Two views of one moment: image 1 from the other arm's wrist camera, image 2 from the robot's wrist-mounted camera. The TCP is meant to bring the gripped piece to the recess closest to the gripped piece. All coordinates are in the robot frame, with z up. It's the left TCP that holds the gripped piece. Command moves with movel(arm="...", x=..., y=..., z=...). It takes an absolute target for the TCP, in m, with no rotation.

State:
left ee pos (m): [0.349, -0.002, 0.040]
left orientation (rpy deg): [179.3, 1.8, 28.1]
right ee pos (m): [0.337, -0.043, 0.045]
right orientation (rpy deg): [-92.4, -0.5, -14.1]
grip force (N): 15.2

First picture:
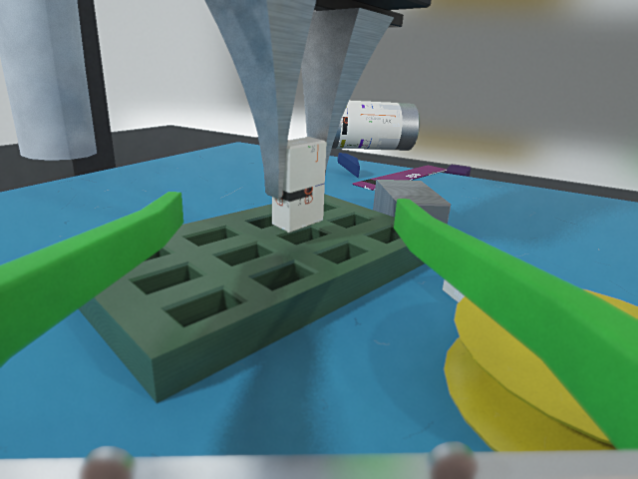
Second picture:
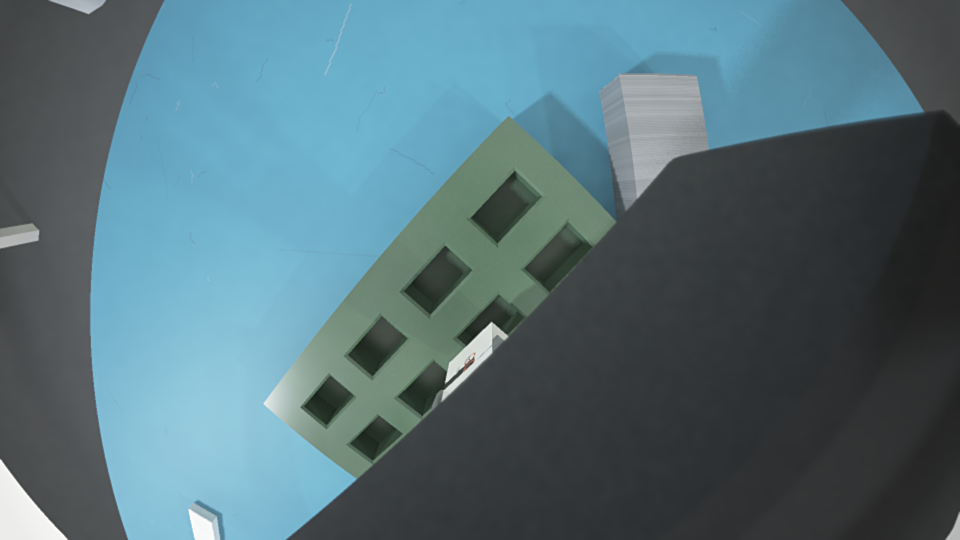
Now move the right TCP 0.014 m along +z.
movel(arm="right", x=0.337, y=-0.043, z=0.059)
